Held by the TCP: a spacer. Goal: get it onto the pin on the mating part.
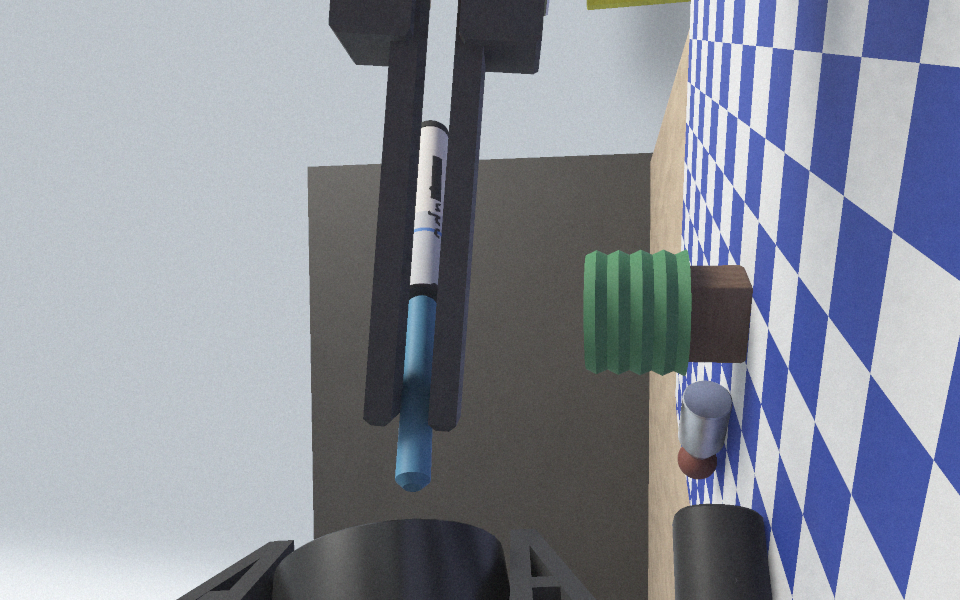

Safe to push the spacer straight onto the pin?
No. Tilt the spacer's rear end 7.5 deg left, pivoting on its leading end. Shift the spacer 3 mm right. Then slide it straight on.
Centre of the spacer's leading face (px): (391, 568)
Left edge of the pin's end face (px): (402, 487)
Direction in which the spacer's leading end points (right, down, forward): [-0.15, -0.74, 0.66]
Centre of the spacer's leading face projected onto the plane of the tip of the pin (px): (397, 487)
